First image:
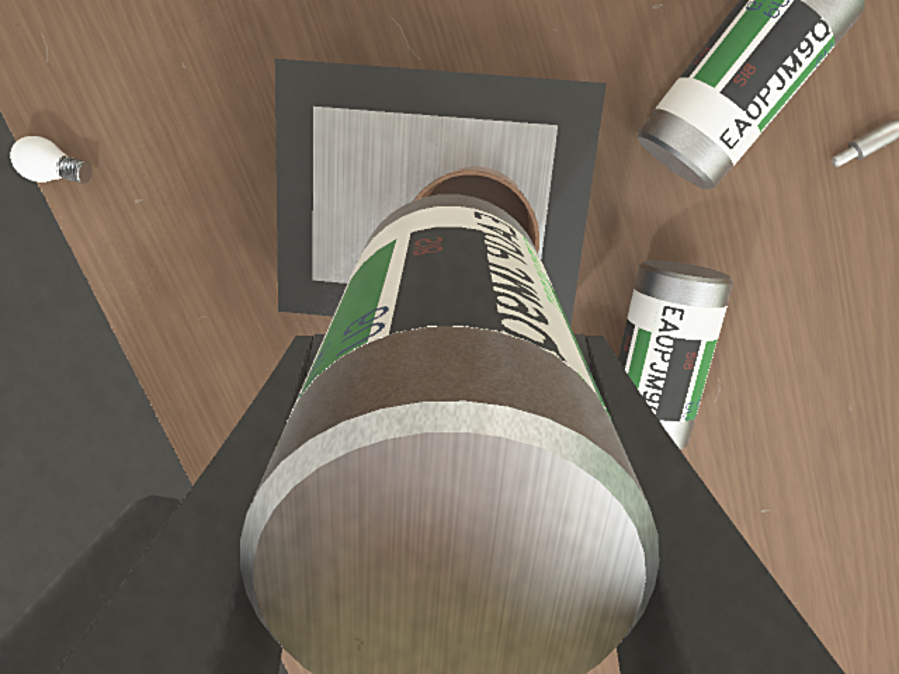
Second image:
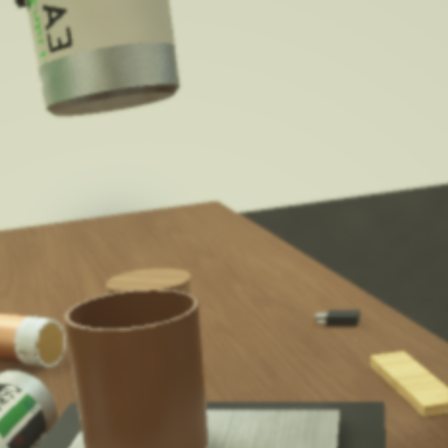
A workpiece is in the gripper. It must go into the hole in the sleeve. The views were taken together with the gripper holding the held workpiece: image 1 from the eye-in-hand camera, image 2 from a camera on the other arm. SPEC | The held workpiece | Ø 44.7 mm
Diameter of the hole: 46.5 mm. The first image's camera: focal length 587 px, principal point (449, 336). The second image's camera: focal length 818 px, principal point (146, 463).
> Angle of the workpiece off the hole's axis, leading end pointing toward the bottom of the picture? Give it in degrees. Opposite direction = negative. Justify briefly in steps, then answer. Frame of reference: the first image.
Leading end at (449, 284)
50 mm back along its center line: (449, 389)
If it were straight, that would be at (426, 349)
The difference has a component of 40.9 px toward the bottom of the picture
At about 5.65 px/mm, that's 40.9 / 5.65 = 7.2 mm
Its tail end leans asin(7.2 / 50) = 8° that way, so its leading end points toward the top of the picture
Answer: -8

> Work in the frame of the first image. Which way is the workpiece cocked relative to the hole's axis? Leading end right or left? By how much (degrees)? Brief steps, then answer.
Leading end at (449, 284)
50 mm back along its center line: (449, 389)
If it were straight, that would be at (426, 349)
The difference has a component of 22.7 px right
At about 6.0 px/mm, that's 22.7 / 6.0 = 3.8 mm
Its tail end leans asin(3.8 / 50) = 4° that way, so its leading end points left
Answer: left, 4 degrees

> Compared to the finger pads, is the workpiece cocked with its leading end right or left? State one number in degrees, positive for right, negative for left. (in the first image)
0
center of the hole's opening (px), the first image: (469, 242)
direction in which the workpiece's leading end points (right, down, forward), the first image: [0.00, -0.44, 0.90]
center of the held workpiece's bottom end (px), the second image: (113, 104)
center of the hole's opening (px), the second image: (131, 308)
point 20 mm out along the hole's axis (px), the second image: (124, 253)
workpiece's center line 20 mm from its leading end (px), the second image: (103, 37)
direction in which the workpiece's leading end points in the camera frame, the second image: [0.15, 0.94, 0.31]
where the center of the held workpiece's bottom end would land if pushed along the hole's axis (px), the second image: (136, 307)
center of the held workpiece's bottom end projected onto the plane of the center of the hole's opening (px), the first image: (464, 242)

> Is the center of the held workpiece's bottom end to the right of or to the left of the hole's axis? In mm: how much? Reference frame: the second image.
right, 2.0 mm

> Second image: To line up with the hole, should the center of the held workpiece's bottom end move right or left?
left
